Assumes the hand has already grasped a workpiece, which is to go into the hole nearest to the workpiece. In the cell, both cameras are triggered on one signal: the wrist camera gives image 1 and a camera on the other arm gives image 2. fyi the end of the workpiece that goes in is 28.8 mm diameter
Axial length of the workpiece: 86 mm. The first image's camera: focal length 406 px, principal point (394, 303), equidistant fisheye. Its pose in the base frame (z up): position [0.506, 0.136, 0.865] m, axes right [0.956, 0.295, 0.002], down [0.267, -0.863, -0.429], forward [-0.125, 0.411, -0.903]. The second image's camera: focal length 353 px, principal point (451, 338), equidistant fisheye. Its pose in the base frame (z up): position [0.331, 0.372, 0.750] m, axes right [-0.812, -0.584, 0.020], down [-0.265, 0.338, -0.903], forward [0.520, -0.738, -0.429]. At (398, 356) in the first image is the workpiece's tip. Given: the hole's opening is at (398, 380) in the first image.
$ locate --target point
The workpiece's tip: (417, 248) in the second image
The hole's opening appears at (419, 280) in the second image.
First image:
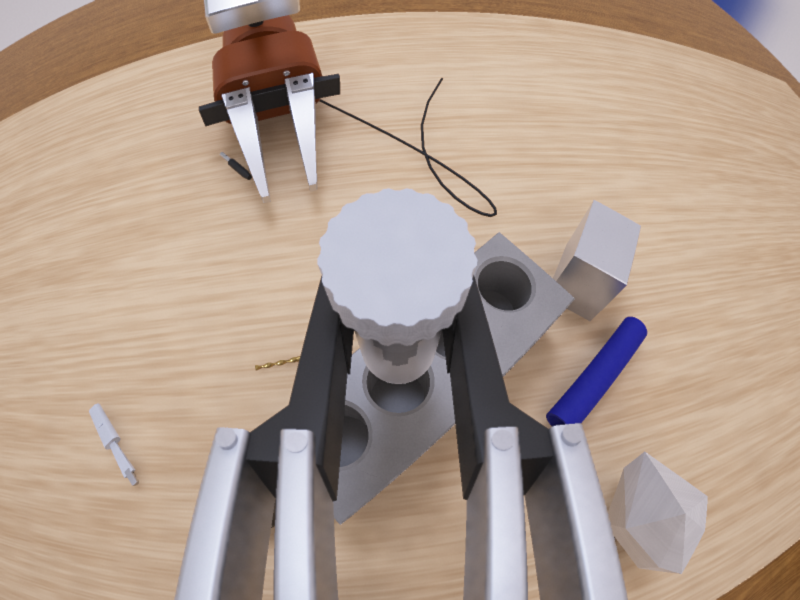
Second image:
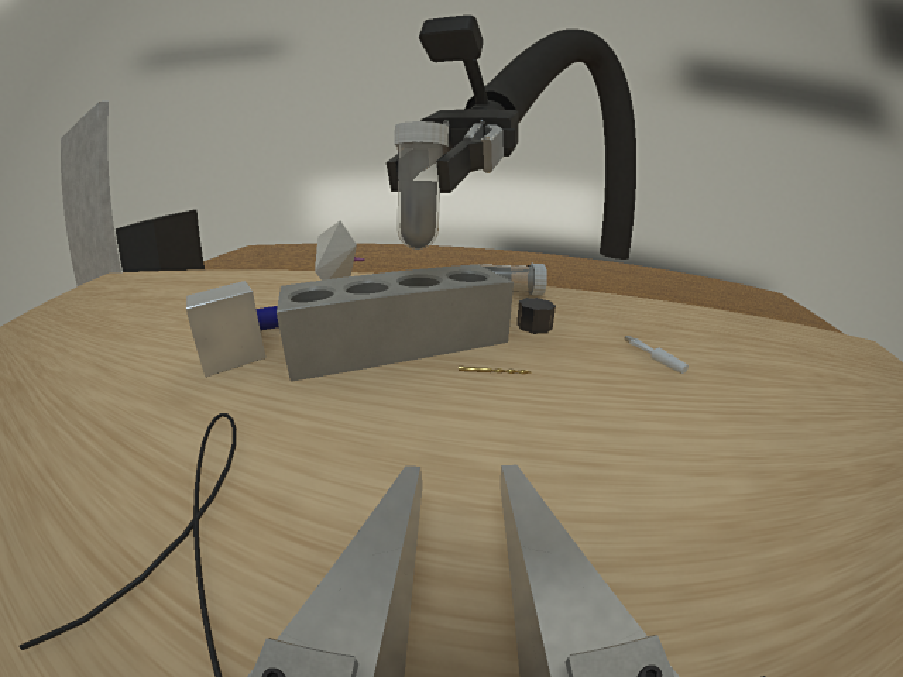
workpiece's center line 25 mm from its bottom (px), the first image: (398, 337)
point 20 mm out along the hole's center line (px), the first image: (398, 368)
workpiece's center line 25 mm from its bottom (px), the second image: (418, 213)
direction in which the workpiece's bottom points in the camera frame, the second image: [-0.05, 0.92, 0.40]
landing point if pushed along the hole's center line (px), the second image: (417, 281)
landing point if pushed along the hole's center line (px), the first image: (397, 372)

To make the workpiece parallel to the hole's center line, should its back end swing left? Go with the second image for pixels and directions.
yes

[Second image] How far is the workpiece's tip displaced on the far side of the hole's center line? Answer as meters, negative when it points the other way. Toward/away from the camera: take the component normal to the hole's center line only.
-0.0038

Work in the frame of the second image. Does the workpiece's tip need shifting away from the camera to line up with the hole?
yes

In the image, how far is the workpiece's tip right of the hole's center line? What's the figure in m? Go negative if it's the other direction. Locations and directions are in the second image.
-0.0014

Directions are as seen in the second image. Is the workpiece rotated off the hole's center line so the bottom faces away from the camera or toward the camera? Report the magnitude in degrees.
2° toward

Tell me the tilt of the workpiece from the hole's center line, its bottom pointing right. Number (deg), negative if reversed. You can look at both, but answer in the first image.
1
